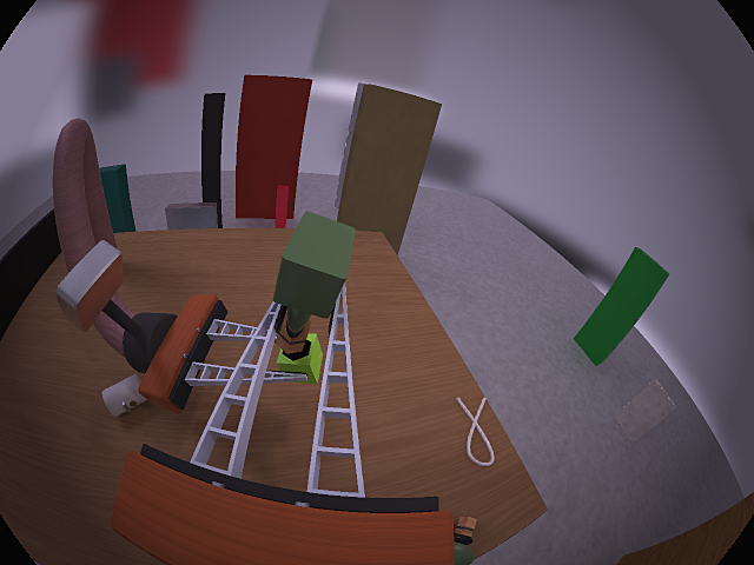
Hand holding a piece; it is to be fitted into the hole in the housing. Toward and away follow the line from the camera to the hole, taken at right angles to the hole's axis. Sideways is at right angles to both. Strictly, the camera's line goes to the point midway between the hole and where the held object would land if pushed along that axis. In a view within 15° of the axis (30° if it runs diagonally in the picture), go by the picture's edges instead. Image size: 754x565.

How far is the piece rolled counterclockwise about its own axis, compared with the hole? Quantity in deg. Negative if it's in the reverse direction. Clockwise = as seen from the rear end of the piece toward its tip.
0
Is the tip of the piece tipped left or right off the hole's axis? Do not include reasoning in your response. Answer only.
Left
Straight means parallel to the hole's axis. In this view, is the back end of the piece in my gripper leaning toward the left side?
No
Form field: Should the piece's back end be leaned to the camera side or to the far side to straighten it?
The back end should be leaned 14° to the far side.
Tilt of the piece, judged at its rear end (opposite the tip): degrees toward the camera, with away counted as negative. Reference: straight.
14°
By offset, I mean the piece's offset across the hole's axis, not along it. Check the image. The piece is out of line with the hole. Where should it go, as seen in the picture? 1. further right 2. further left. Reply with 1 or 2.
1
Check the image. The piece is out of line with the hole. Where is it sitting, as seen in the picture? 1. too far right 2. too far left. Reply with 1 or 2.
2
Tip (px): (290, 341)
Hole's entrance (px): (296, 348)
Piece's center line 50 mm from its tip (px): (302, 302)
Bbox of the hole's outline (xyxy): [282, 336, 311, 360]
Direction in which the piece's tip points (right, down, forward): [-0.39, 0.69, 0.61]
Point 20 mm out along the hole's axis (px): (290, 332)
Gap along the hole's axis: 0.0103 m
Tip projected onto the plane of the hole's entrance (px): (293, 349)
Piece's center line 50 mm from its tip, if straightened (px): (272, 296)
